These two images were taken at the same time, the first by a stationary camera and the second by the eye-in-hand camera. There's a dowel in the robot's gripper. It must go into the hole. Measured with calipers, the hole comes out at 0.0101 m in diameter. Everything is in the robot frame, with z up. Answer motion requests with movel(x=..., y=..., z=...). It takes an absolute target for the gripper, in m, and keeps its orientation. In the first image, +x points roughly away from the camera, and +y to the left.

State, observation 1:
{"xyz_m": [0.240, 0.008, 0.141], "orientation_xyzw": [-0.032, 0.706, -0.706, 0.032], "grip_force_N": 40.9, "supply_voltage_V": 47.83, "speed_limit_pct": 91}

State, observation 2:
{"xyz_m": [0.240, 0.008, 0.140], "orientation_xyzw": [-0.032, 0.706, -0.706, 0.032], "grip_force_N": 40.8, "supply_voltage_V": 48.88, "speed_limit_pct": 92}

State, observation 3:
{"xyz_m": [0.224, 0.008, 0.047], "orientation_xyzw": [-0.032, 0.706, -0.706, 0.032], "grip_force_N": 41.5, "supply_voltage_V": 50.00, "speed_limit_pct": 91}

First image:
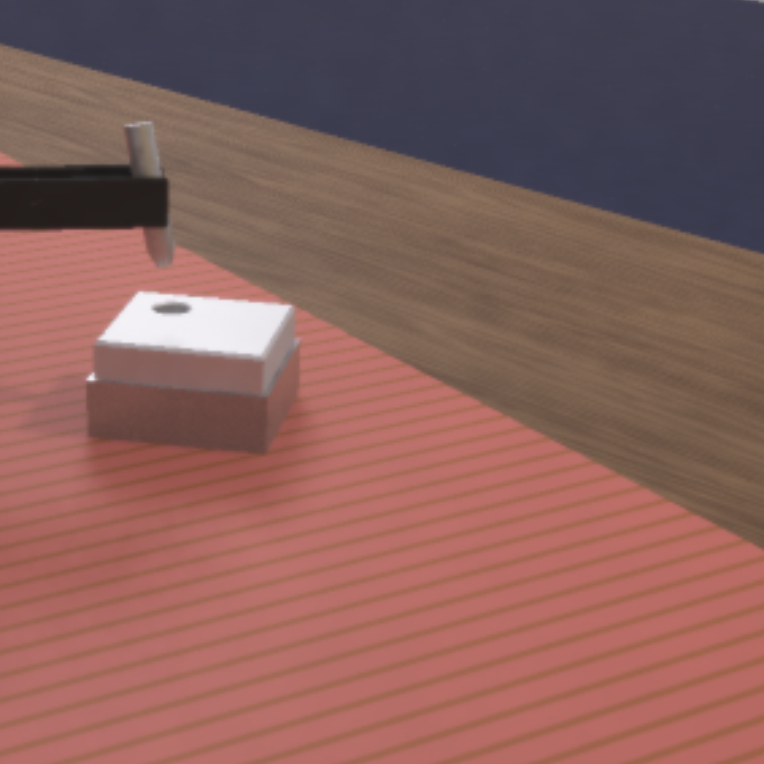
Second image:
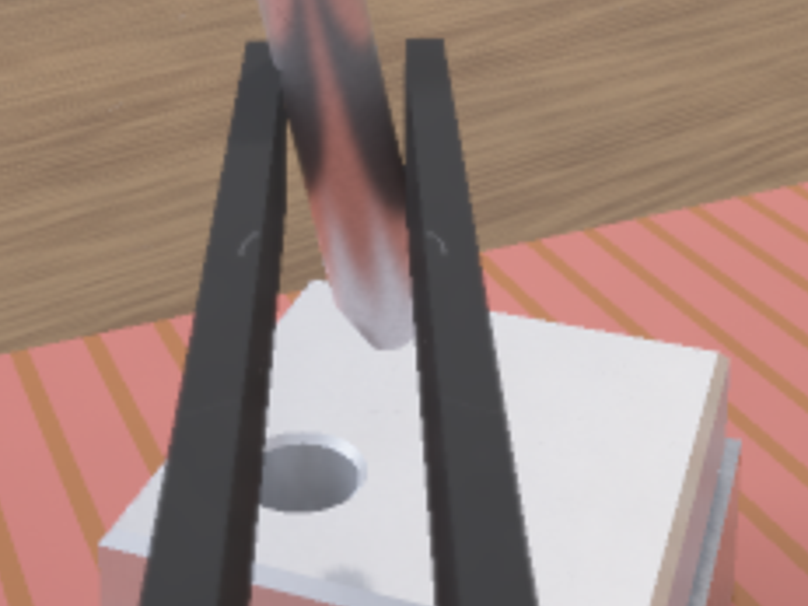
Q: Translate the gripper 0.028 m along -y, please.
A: movel(x=0.224, y=-0.020, z=0.047)
